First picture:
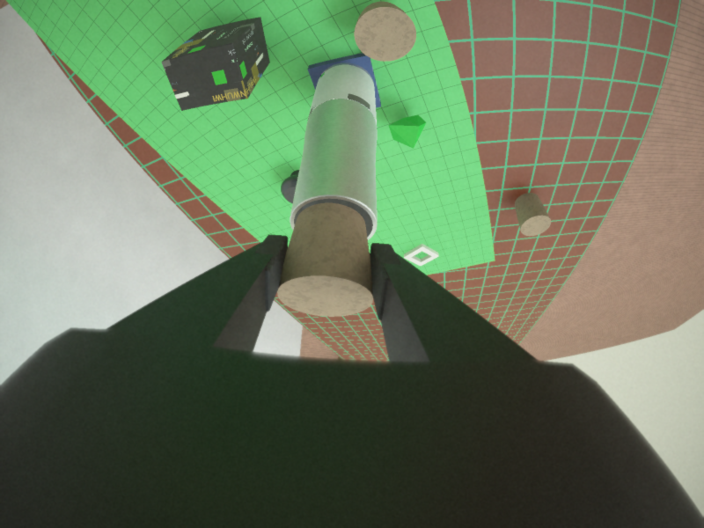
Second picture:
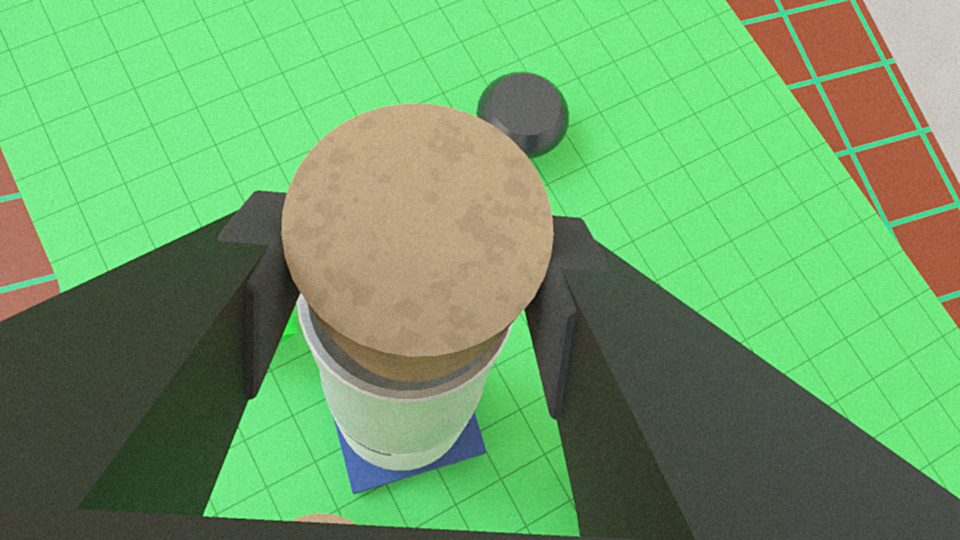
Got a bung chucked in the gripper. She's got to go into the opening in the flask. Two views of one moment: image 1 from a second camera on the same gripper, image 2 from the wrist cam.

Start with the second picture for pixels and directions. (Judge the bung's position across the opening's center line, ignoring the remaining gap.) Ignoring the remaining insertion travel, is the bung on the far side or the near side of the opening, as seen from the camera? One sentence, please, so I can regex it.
It is on the near side.
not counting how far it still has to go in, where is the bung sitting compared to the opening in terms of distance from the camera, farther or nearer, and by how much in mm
nearer, 0.9 mm
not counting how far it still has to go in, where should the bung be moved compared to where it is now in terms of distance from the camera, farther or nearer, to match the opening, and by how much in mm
farther, 0.9 mm
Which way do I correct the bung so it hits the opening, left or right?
left
